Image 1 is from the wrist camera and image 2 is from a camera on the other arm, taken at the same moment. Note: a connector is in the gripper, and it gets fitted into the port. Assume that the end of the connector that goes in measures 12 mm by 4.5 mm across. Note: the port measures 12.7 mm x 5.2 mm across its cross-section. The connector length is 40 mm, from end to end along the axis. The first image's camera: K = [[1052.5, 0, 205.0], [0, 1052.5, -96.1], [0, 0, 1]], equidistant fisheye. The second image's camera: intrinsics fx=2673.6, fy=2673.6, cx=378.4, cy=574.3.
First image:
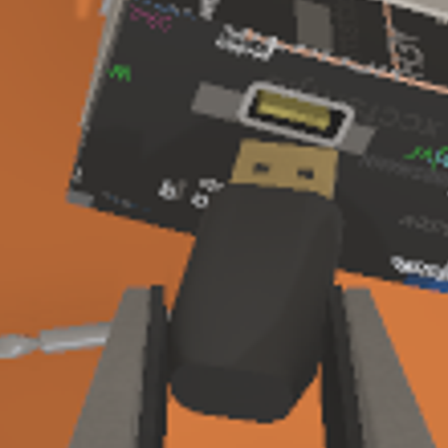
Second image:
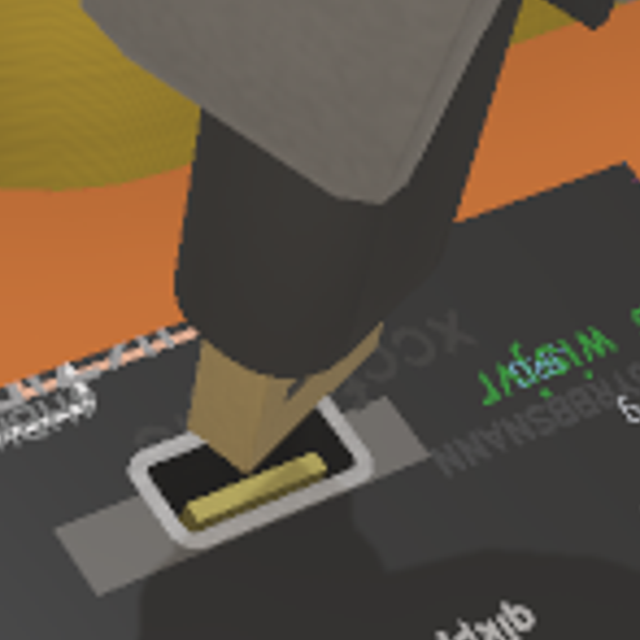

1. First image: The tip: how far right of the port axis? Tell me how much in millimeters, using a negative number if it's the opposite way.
-1.0

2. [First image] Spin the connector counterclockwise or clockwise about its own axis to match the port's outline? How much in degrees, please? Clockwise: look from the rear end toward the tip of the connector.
Clockwise, 17.6°

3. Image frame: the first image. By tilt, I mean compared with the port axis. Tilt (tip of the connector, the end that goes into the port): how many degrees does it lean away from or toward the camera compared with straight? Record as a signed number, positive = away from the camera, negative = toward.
4.2°

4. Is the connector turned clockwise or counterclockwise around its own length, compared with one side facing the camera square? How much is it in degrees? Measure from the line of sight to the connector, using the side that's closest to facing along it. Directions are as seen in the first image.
Counterclockwise, 8.1°

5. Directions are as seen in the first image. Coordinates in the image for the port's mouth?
(296, 114)

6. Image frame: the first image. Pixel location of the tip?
(289, 158)

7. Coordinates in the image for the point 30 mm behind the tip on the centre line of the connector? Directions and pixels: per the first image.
(248, 326)

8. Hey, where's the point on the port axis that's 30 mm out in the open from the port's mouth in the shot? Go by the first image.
(300, 280)

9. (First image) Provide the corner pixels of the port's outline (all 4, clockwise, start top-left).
(257, 87), (348, 112), (334, 140), (244, 117)

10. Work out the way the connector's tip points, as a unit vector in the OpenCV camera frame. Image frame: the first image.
[0.20, -0.39, 0.90]

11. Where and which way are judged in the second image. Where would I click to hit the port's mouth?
(253, 467)

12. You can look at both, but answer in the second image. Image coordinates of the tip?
(282, 387)

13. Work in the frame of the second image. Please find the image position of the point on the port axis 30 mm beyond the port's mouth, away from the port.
(407, 133)

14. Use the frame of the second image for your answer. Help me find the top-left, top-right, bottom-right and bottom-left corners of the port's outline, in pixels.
(142, 468), (313, 401), (360, 465), (189, 536)

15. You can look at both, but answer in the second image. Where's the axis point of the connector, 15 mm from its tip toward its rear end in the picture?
(319, 231)

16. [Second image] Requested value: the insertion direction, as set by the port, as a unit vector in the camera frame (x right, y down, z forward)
[-0.30, 0.53, 0.79]

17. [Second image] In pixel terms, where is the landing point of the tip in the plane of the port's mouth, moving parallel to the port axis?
(242, 475)

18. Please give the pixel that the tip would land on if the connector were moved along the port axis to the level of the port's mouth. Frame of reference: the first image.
(288, 114)

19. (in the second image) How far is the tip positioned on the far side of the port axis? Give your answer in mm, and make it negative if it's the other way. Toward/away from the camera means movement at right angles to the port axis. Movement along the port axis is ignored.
-0.9
